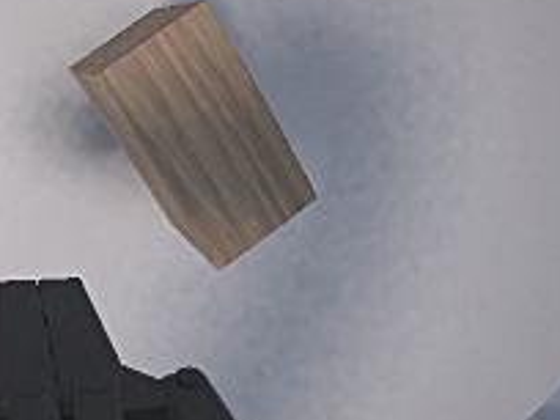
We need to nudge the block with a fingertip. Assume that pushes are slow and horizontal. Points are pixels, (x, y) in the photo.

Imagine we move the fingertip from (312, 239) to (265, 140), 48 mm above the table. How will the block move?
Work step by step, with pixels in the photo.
In the photo, it goes mostly up.
The center of mass is at (185, 127). Projected to the push's height, it's at (205, 135).
The push's line passes right of the center of mass.
Pushing up, right of the center of mass, turns it counterclockwise.
Answer: It slides, and turns counterclockwise by about 15° (seen from above).
